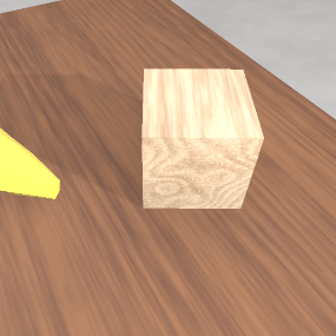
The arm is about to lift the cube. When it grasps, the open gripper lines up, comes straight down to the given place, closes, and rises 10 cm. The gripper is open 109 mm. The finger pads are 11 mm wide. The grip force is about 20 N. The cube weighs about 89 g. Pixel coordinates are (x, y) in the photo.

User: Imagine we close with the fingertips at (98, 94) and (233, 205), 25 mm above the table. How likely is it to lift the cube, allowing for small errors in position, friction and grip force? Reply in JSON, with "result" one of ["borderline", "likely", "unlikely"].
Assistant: {"result": "unlikely"}
